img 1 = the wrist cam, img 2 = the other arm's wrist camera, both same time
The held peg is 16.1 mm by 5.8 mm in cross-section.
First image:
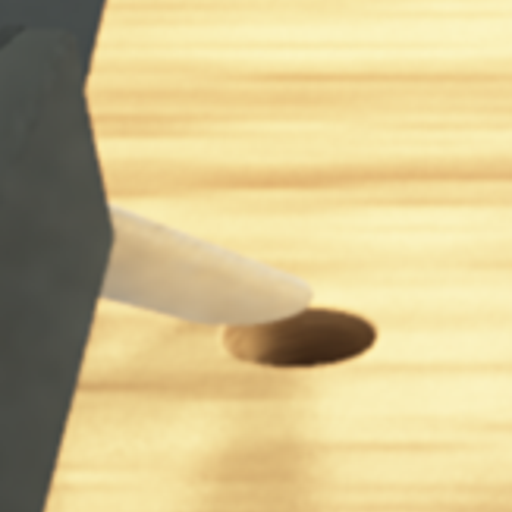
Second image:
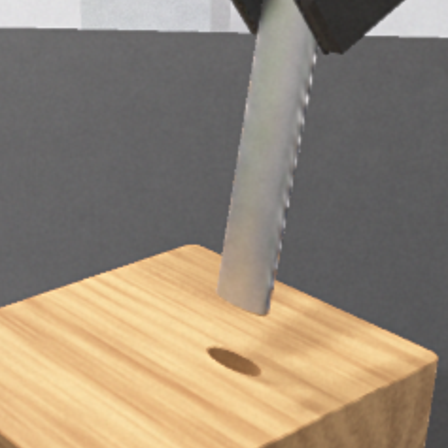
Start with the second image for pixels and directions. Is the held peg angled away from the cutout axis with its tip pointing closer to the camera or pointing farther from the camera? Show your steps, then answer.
If it were straight, the held peg would be seen about 64° from end-on
It's seen about 70° from end-on
Its tail end leans 70 - 64 = 6° farther from the camera, so its tip points closer to the camera
Final answer: closer
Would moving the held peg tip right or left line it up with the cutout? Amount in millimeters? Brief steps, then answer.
Tip at (241, 305), cutout at (234, 360)
Gap along the axis ≈ 15.1 mm
Pushed straight in, it lands at (239, 363)
Its miss has a component of 4.9 px right
Scale that way ≈ 4.34 px/mm
Offset = 4.9 / 4.34 = 1.1 mm
Final answer: left, 1.1 mm
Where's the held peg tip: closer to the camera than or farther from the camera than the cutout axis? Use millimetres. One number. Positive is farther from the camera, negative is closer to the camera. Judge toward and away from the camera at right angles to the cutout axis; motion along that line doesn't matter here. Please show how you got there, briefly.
The second image: tip at (241, 305), cutout at (234, 360)
The first image: tip at (236, 296), cutout at (297, 336)
Let g be the gap along the axis, d the offset away from the second image's camera, and s the offset to the right in the second image
s ≈ 1.1 mm
In the second image it looks 12.5 mm out along the axis: 0.87 g + 0.49 d = 12.5
In the first image it looks 7.2 mm out along the axis: 0.39 g - 0.92 d + 0.11 s = 7.2
Solving: g = 15.1 mm, d = -1.3 mm
Final answer: -1.3
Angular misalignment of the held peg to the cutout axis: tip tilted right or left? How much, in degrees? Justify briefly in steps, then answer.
Tip at (241, 305)
50 mm back along its center line: (280, 77)
If it were straight, that would be at (251, 81)
The difference has a component of 29.5 px right
At about 5.0 px/mm, that's 29.5 / 5.0 = 5.9 mm
Its tail end leans asin(5.9 / 50) = 7° that way, so its tip points left
Final answer: left, 7°
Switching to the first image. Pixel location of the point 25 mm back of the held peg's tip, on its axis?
(131, 263)
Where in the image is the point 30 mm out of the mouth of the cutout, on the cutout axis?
(201, 252)
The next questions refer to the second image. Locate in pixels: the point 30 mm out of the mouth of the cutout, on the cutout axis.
(239, 241)
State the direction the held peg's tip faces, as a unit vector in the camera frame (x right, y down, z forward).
[-0.11, 0.90, 0.42]
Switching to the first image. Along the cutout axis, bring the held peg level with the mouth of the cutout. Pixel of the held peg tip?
(281, 335)
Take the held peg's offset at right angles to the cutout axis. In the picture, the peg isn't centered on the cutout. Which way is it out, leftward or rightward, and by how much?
Leftward, 1.7 mm
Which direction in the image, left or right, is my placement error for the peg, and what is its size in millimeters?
Left, 1.7 mm
